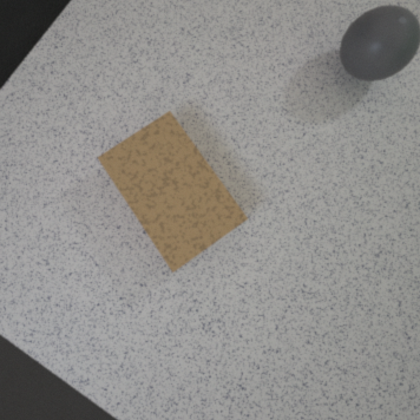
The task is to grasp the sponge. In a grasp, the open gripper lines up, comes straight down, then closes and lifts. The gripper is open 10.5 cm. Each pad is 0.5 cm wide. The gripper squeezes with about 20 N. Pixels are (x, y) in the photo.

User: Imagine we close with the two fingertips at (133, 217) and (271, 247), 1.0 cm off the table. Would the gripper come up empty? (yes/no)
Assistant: yes
